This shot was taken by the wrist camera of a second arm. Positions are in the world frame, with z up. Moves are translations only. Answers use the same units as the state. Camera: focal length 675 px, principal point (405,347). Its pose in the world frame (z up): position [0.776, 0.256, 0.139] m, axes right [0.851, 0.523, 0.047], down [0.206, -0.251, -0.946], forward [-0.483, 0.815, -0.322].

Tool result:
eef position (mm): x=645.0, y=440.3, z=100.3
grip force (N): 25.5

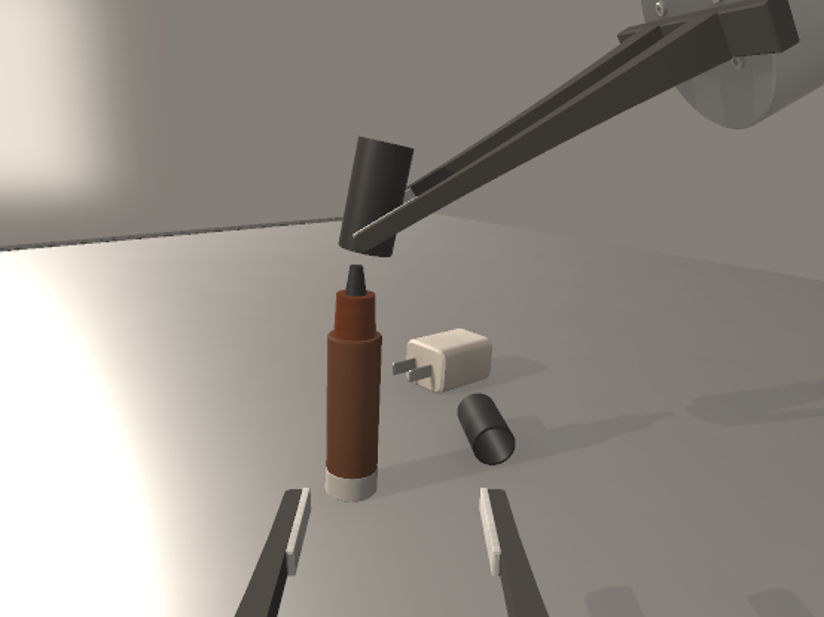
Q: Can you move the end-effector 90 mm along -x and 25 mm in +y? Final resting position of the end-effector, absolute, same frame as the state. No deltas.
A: x=555.0, y=465.3, z=100.3
